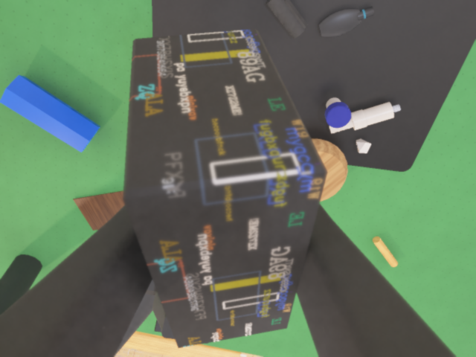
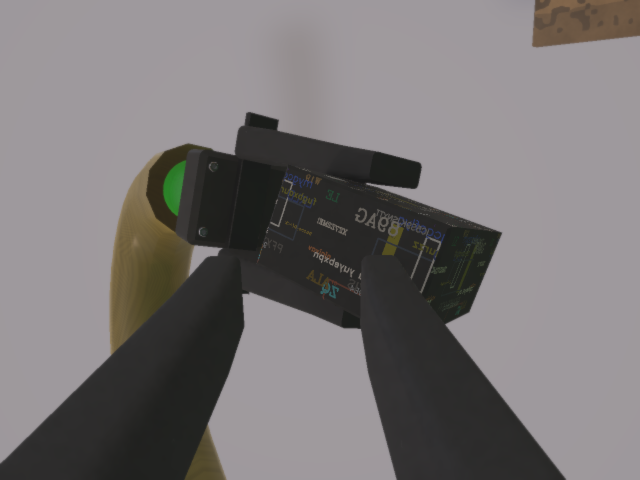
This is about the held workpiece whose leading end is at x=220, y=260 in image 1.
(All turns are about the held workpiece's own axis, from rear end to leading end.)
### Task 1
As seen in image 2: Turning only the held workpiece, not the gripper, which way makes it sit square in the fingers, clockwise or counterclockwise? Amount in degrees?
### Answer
counterclockwise, 10°

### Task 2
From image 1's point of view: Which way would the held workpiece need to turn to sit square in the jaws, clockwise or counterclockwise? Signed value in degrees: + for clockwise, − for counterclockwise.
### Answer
10

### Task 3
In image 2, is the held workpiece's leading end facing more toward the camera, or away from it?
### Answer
toward

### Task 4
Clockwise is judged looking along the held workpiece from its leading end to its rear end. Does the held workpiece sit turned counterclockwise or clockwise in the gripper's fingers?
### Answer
clockwise
